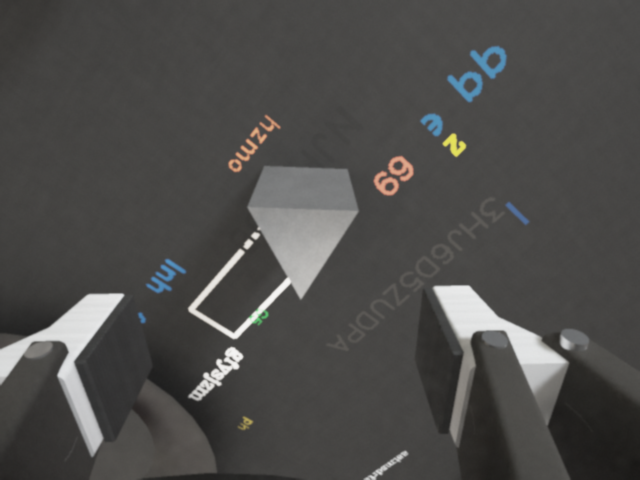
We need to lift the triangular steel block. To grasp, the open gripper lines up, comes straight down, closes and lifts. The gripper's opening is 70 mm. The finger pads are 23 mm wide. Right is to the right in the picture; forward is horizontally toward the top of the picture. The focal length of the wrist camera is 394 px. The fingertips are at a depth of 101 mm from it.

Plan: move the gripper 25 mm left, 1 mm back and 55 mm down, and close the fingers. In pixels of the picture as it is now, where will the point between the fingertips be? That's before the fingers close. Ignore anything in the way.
(226, 237)

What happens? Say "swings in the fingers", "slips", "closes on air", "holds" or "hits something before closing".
hits something before closing

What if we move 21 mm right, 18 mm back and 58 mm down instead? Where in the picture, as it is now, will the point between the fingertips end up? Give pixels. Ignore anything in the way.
(344, 271)

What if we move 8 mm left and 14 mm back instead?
(252, 368)

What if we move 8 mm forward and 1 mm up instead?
(279, 304)

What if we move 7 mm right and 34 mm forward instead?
(308, 205)
